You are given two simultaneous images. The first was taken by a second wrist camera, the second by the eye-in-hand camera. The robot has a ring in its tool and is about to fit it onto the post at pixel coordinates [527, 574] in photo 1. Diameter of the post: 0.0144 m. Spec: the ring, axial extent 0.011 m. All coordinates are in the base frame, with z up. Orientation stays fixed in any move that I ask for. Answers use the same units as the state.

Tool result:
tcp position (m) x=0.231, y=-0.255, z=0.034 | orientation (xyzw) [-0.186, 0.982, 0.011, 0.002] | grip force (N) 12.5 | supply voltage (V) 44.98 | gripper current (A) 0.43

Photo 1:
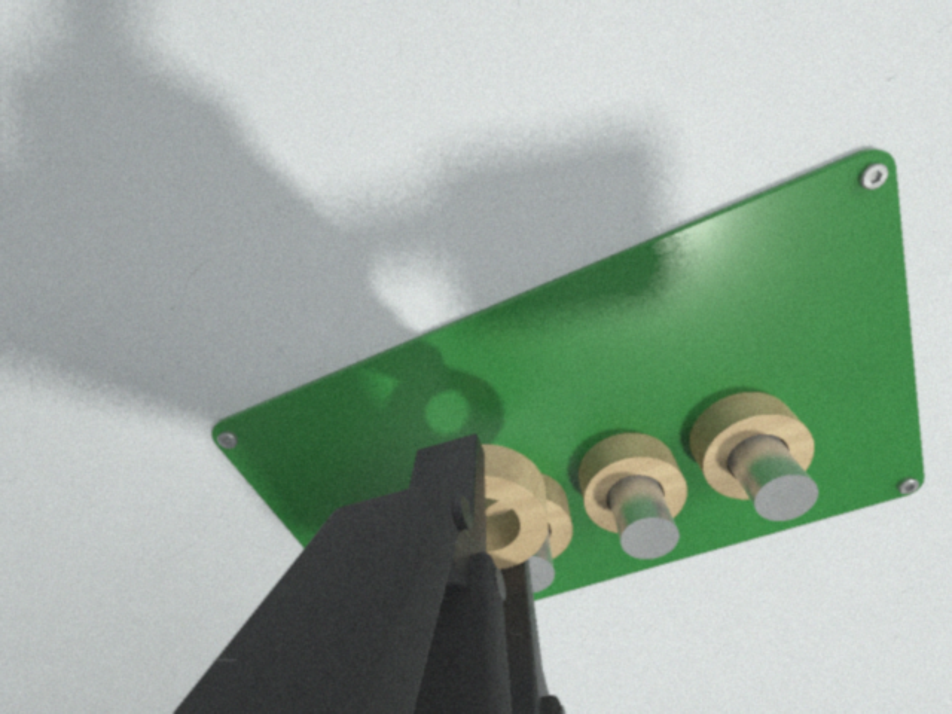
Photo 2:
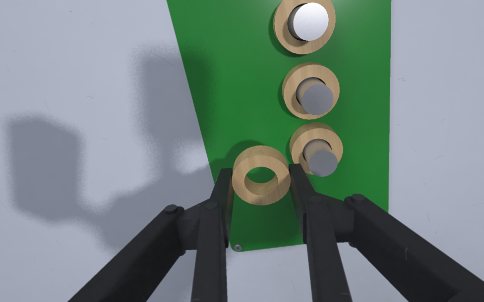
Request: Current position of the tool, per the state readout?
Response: x=0.231, y=-0.255, z=0.034
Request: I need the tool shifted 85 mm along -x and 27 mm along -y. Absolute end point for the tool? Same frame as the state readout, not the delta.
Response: x=0.146, y=-0.282, z=0.034
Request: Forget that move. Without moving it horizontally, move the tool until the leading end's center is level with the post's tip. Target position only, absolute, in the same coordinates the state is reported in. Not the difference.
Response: x=0.231, y=-0.255, z=0.033
